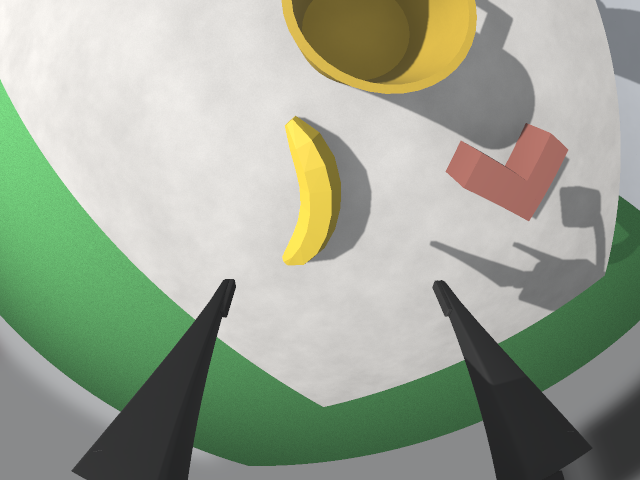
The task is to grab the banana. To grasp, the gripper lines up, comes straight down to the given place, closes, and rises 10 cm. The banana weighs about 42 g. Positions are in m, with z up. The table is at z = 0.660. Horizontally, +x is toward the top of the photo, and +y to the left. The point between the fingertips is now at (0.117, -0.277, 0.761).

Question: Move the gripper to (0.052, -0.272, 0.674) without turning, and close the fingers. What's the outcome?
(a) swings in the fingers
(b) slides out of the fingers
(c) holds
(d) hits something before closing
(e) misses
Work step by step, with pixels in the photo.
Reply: Open fingertips: (269, 269) and (373, 270)
Their height above the table: 0.014 m
Way in: clear.
Between the pads: nothing. They close 0.003 m short of it.
Answer: e
